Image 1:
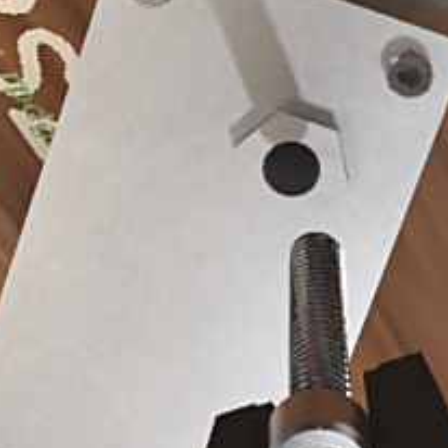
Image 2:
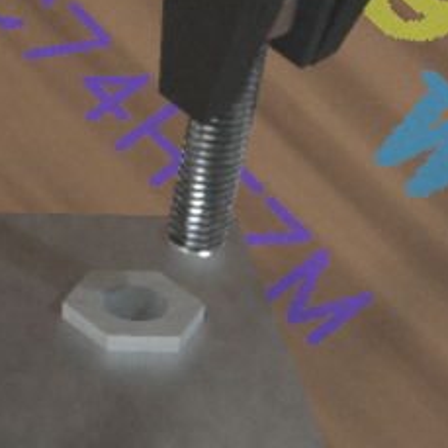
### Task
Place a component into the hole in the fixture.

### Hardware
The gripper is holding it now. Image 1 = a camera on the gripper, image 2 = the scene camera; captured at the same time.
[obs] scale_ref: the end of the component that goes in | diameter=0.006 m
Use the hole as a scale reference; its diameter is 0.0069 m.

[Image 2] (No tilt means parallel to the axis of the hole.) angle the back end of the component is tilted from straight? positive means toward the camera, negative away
+7°

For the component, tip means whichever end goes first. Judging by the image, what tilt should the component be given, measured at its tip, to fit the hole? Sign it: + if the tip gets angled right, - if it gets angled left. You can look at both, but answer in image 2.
5°

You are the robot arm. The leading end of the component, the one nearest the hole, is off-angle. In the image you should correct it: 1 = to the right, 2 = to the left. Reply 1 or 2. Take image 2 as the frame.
1

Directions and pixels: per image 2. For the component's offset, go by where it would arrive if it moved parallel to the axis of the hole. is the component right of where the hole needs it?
yes

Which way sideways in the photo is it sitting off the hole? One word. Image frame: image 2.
right

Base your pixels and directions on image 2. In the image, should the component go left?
Yes

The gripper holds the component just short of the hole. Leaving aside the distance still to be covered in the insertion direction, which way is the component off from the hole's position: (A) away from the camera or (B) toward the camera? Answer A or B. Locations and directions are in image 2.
B

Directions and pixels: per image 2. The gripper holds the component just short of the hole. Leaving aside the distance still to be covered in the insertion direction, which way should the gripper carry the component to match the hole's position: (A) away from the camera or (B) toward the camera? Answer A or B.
A
